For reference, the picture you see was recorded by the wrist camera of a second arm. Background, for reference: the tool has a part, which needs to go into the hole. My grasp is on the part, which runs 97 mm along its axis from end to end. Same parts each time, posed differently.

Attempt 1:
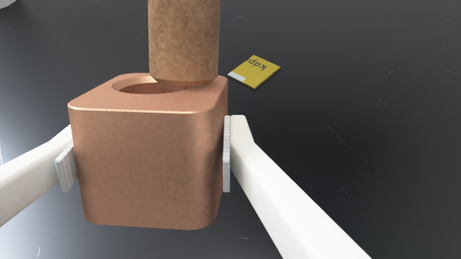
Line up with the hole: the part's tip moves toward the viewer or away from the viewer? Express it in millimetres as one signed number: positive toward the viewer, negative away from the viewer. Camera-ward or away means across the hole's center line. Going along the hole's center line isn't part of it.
1.0
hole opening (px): (154, 83)
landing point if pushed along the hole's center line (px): (184, 82)
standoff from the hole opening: 0.6 mm

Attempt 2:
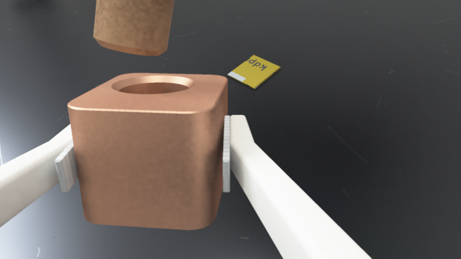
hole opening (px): (154, 83)
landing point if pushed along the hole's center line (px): (133, 84)
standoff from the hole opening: 11.2 mm

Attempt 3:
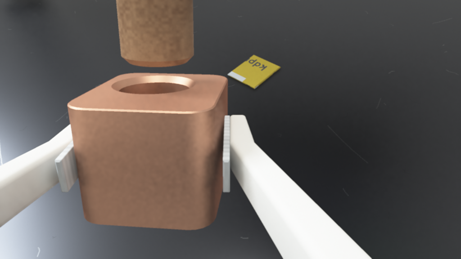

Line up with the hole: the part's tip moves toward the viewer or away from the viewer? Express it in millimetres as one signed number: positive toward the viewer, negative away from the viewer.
-1.5
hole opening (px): (154, 83)
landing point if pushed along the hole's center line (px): (159, 84)
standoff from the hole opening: 7.7 mm

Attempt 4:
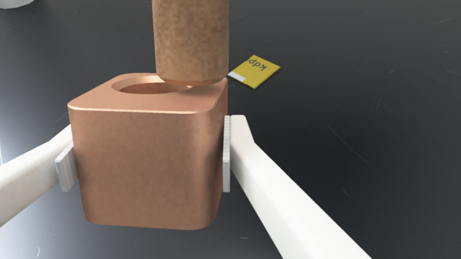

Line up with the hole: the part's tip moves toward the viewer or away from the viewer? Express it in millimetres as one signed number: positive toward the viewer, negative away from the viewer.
-5.9
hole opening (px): (154, 83)
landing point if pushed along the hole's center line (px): (193, 87)
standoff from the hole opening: 2.5 mm

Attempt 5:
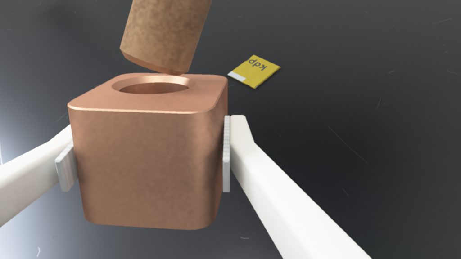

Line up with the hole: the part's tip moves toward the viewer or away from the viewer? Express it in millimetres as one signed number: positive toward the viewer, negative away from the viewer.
0.1
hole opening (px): (154, 83)
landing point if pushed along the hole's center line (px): (154, 83)
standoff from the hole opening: 6.0 mm

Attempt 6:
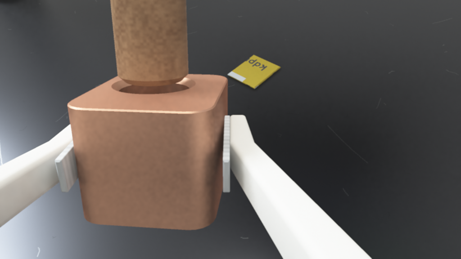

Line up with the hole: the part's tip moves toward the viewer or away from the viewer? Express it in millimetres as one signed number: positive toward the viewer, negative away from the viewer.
0.0
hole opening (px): (154, 83)
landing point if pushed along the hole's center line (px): (154, 83)
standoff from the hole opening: 1.4 mm

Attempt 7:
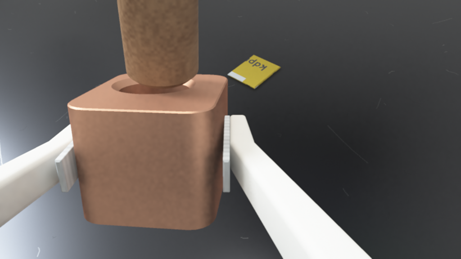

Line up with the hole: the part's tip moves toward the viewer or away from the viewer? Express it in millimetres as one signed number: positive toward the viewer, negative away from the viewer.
-2.4
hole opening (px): (154, 83)
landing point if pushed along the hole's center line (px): (163, 85)
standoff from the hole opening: 3.6 mm

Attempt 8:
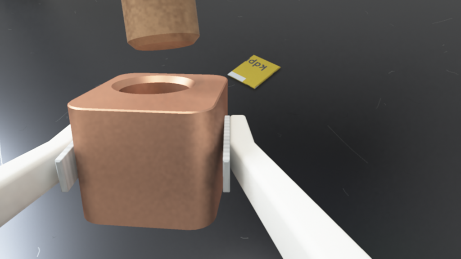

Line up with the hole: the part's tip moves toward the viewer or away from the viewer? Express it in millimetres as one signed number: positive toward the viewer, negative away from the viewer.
-1.5
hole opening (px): (154, 83)
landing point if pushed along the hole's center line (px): (167, 84)
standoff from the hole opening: 12.2 mm
